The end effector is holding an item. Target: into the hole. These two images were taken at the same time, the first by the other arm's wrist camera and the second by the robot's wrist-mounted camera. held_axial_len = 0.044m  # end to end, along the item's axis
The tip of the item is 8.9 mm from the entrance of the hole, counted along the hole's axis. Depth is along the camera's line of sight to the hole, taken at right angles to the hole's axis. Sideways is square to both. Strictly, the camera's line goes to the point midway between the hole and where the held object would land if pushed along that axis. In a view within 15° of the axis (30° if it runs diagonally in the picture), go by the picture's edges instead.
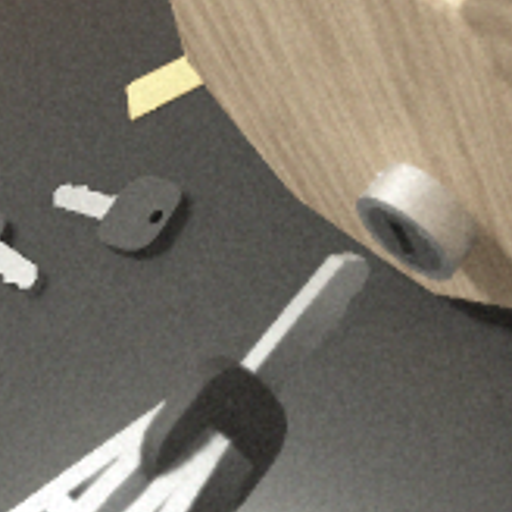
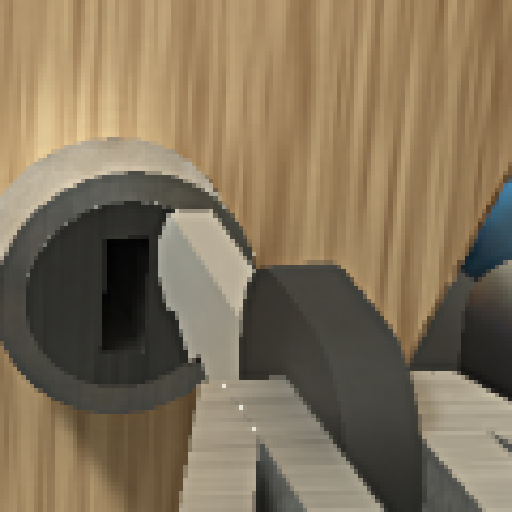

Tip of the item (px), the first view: x=360, y=261
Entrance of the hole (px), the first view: x=403, y=240
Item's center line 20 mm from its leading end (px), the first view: x=274, y=366
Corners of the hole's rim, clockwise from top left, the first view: x=387, y=218, x=402, y=225, x=420, y=260, x=405, y=253
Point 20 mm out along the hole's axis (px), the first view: x=325, y=340
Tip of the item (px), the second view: x=178, y=255
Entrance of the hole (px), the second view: x=125, y=295
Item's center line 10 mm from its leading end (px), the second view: x=214, y=311
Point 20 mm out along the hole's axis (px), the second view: x=191, y=419
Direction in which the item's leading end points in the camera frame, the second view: [-0.02, -0.35, 0.94]
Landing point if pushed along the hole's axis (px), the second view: x=149, y=208
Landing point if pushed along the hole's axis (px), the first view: x=397, y=216
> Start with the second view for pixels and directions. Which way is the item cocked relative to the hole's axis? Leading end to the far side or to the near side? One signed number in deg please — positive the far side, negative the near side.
+1
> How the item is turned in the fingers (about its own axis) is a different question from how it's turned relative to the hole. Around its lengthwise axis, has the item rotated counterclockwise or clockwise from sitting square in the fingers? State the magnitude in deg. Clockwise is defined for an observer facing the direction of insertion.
0°
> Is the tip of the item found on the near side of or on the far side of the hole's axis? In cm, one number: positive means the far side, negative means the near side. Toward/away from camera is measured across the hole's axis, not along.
-0.50
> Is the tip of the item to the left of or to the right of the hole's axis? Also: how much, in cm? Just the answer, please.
Right, 0.45 cm
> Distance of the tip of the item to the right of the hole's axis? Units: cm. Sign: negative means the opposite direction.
+0.45
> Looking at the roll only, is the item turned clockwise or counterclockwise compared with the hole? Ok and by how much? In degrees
Counterclockwise, 2°
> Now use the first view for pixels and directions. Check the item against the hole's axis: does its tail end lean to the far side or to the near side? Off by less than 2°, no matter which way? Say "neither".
neither
